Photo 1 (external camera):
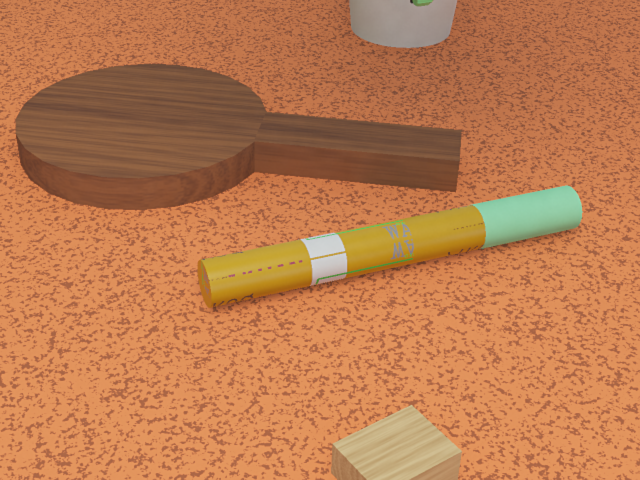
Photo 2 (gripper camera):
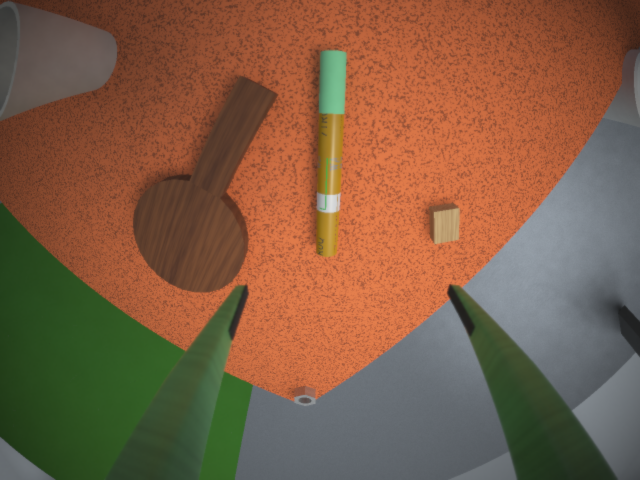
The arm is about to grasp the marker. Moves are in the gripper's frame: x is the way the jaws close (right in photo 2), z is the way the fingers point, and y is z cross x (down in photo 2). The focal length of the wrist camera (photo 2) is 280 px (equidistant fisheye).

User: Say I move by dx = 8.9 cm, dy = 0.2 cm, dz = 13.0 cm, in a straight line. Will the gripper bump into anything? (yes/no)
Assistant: yes

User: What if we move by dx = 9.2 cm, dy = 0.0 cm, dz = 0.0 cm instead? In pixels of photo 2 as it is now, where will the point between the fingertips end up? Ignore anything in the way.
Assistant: (550, 281)

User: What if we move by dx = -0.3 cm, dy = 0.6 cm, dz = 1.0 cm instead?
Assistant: (342, 287)
